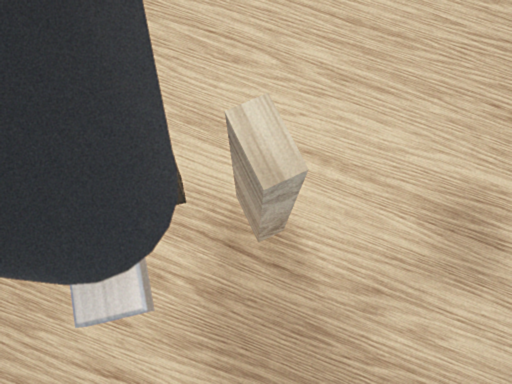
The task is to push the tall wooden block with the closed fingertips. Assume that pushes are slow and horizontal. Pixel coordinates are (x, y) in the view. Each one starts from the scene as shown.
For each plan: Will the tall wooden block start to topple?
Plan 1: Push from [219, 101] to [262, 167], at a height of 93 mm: Yes
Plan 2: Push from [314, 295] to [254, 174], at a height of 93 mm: Yes
